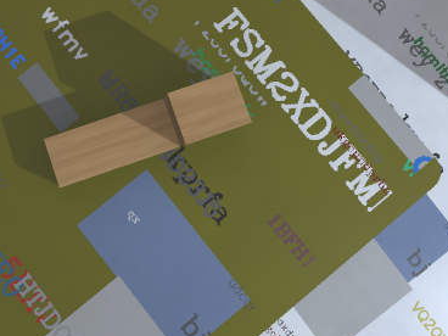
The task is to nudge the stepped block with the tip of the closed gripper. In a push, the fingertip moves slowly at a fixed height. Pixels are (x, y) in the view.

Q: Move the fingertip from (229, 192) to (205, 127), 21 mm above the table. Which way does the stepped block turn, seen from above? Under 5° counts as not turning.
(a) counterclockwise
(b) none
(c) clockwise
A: a
